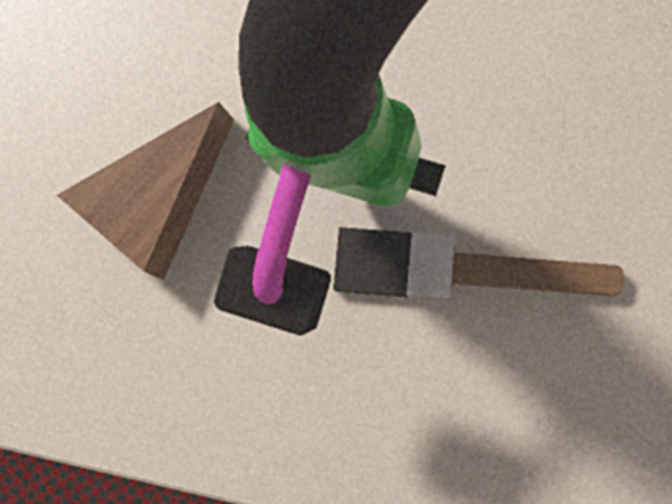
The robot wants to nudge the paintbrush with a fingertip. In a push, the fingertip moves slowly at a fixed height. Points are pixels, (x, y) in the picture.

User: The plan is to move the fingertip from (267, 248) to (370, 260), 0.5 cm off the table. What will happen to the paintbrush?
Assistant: It slides along with almost no turn.
